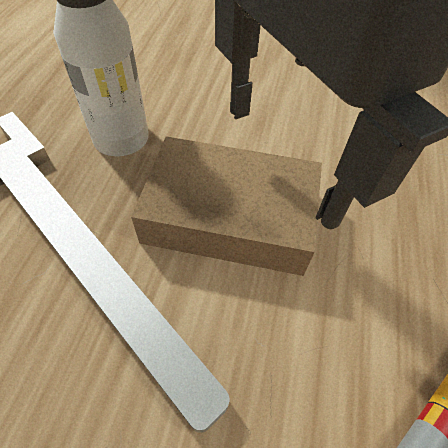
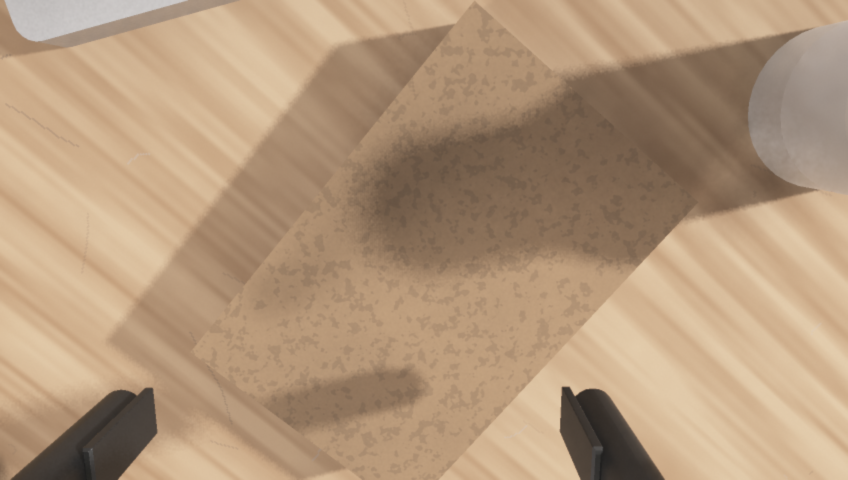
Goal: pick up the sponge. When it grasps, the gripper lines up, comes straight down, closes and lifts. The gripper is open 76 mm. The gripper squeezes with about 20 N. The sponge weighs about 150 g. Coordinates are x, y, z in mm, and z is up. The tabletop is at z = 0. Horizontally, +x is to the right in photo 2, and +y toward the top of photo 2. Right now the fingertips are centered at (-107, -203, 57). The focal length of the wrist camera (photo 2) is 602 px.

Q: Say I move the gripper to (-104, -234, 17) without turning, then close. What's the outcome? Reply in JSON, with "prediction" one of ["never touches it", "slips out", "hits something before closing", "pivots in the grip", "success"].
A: {"prediction": "slips out"}
